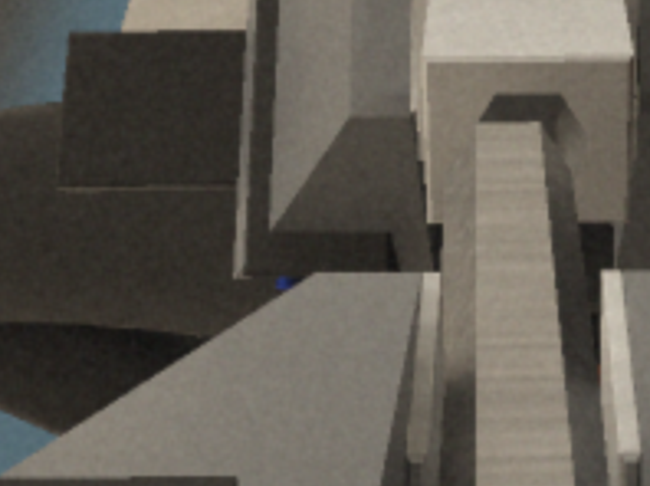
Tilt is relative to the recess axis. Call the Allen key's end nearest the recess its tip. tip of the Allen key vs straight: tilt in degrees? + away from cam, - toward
+3.3°
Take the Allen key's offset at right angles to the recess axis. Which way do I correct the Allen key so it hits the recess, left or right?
right
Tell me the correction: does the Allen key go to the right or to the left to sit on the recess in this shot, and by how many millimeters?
To the right, 1.7 millimeters
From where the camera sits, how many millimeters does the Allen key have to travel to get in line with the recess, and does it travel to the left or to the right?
1.7 mm, to the right
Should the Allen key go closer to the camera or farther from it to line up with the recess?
Farther
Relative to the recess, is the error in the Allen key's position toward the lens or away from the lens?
Toward the lens
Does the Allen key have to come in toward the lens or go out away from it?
out
